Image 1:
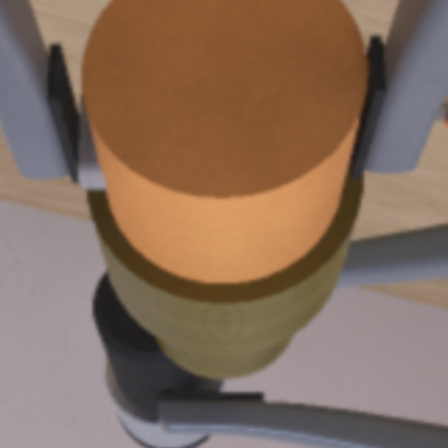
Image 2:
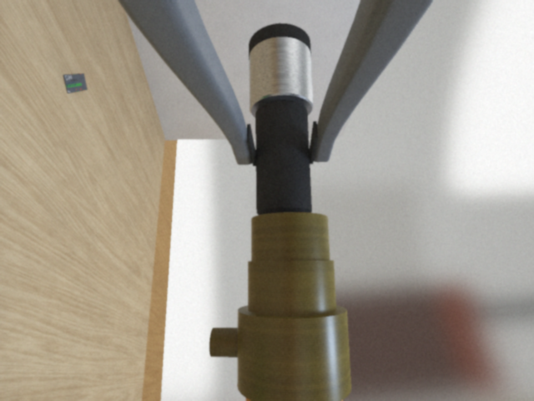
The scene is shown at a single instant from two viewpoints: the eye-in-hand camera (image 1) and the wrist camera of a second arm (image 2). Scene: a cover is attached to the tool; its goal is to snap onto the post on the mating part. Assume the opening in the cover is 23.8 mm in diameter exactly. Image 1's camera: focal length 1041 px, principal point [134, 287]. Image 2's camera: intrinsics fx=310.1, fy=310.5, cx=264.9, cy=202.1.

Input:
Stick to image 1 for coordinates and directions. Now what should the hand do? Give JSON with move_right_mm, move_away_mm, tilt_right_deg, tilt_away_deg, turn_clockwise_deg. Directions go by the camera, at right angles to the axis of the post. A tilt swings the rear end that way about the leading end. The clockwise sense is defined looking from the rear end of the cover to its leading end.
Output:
{"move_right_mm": -13.6, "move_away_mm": 3.1, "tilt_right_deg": 0, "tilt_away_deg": 0, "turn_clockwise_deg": 0}
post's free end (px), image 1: [151, 302]
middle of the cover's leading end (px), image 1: [223, 306]
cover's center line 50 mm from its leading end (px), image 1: [223, 194]
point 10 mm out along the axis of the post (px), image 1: [148, 284]
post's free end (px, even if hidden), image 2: [284, 216]
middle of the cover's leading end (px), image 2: [289, 217]
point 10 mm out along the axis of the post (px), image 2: [284, 239]
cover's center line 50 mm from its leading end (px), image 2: [292, 360]
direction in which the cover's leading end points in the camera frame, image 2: [-0.01, -0.98, 0.18]
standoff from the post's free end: 3 mm
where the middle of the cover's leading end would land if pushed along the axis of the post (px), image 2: [289, 210]
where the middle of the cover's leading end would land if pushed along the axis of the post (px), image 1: [223, 310]
